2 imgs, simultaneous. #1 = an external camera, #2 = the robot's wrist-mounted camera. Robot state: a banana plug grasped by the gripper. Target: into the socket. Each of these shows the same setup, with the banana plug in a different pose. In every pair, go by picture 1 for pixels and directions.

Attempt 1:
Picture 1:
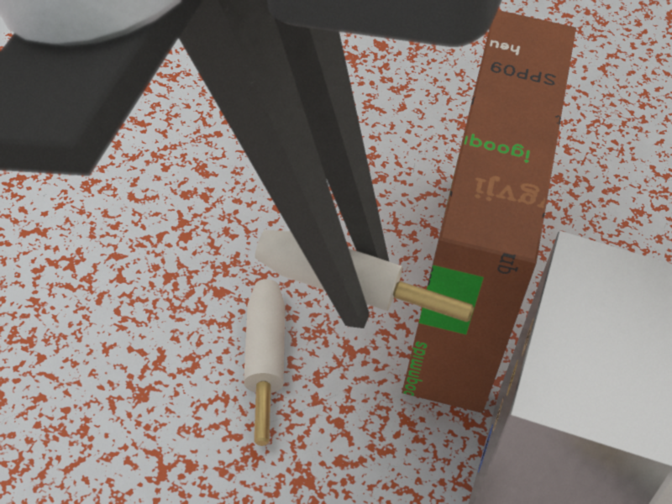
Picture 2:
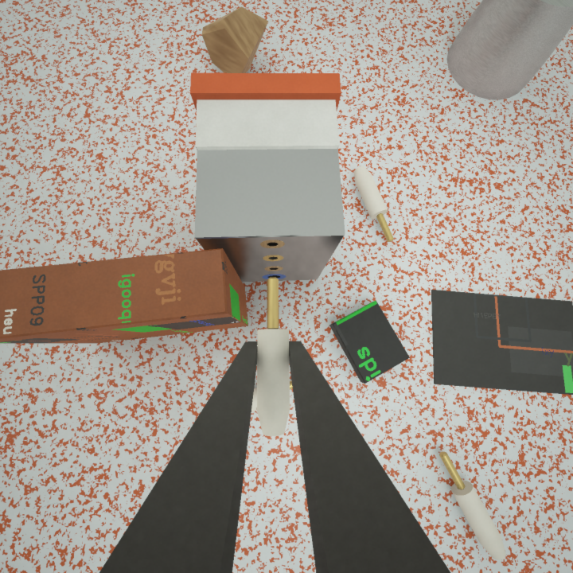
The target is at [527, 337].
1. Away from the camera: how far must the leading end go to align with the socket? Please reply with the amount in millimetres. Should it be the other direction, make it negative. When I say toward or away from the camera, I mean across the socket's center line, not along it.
1
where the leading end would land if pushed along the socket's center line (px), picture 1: [529, 332]

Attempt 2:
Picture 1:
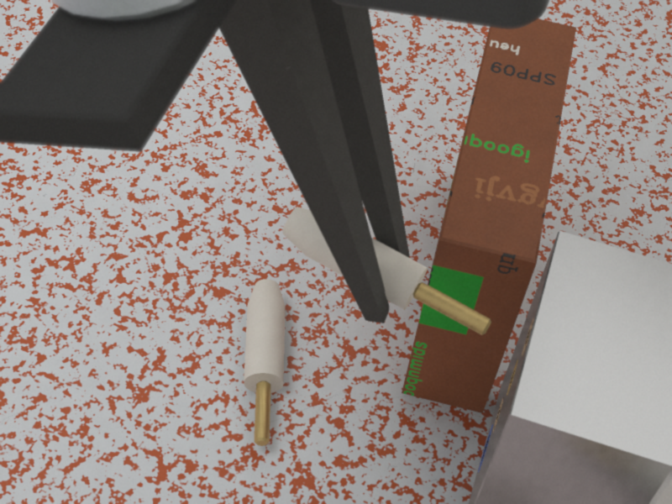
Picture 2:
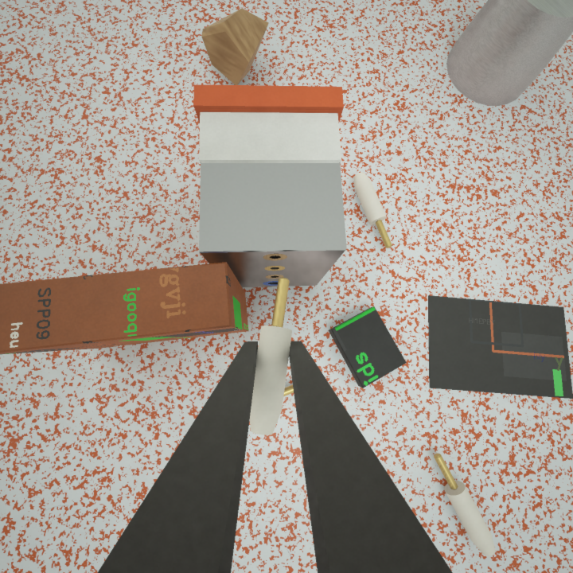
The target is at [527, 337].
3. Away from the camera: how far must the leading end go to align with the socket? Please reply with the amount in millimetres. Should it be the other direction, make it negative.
4
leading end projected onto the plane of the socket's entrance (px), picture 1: [527, 340]

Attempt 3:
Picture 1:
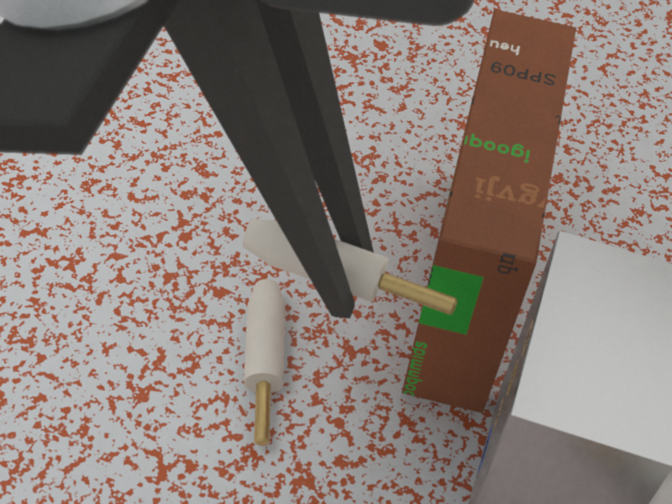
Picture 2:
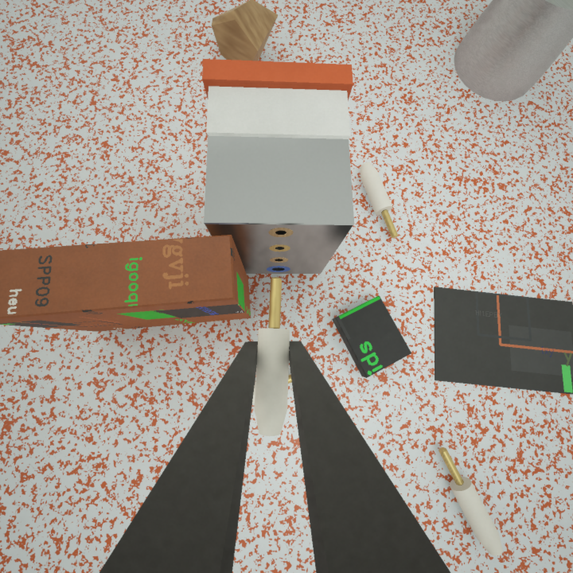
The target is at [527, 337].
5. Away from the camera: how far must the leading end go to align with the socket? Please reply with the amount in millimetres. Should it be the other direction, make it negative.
-1
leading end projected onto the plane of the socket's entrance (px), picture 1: [529, 330]

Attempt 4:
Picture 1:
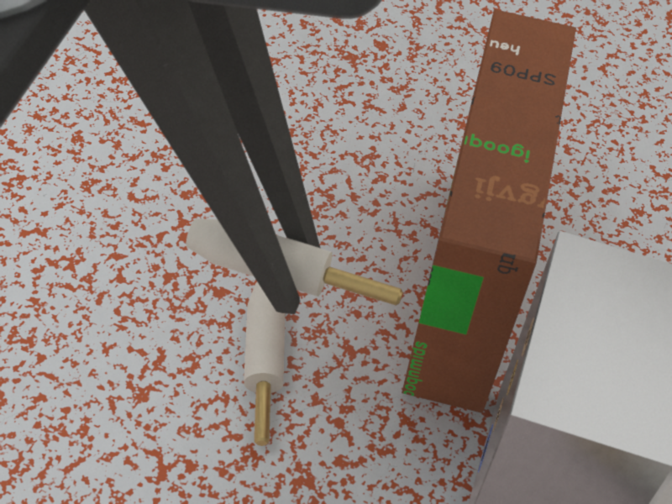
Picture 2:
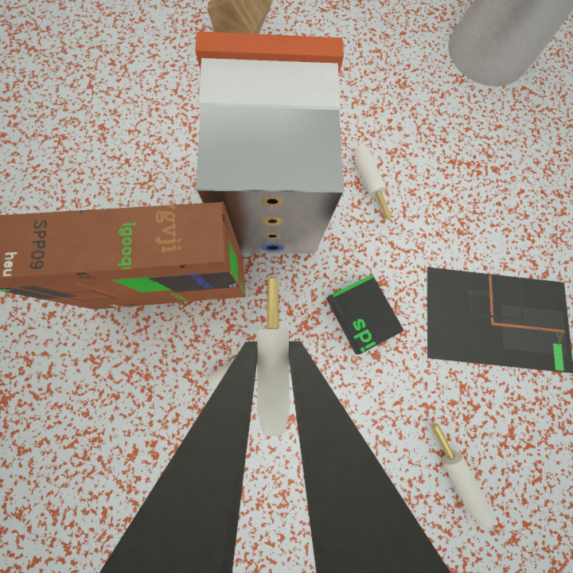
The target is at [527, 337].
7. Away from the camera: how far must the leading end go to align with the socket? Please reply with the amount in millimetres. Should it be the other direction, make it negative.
0
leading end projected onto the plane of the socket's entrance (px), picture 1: [527, 337]

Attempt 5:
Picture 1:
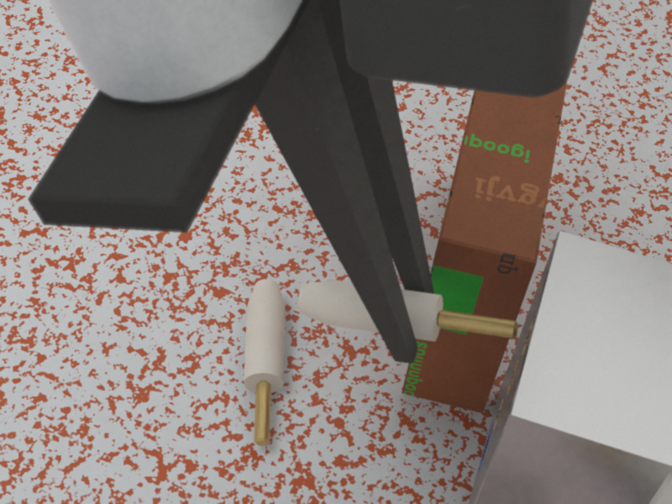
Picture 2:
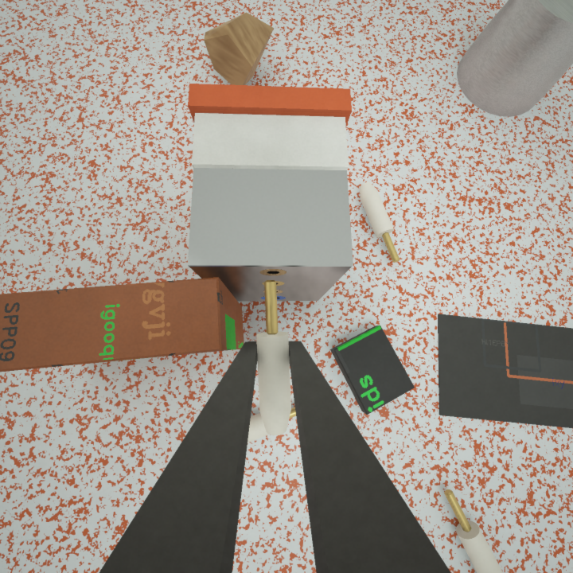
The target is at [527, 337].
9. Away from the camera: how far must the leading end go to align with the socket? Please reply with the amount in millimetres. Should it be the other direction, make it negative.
-1
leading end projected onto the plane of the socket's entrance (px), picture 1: [528, 333]

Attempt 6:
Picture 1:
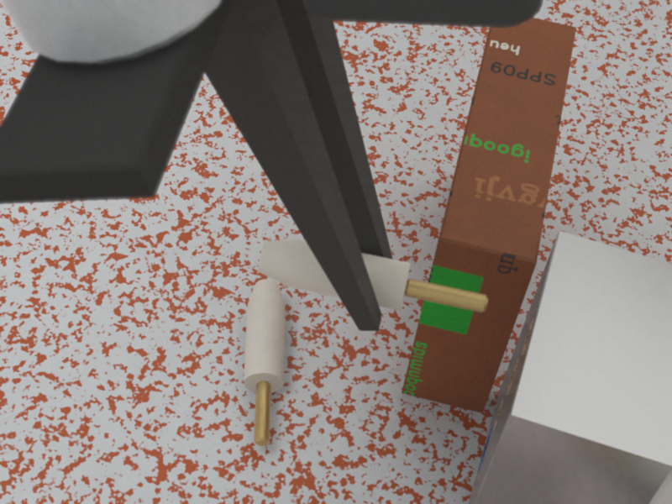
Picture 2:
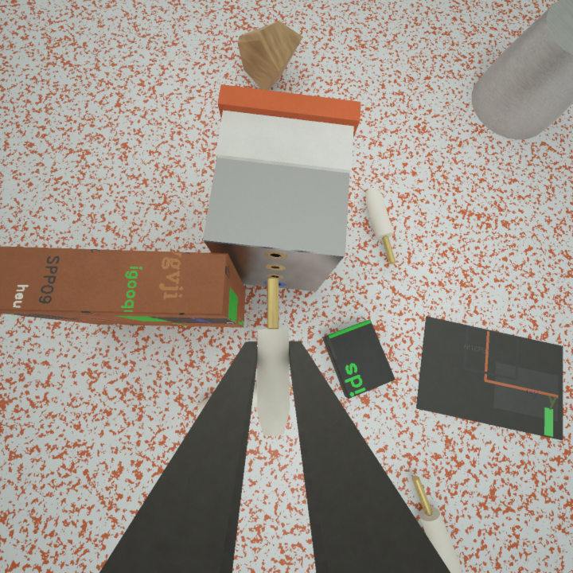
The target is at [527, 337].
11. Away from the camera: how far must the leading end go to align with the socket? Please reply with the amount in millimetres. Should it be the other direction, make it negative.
6
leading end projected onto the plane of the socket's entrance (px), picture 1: [534, 319]
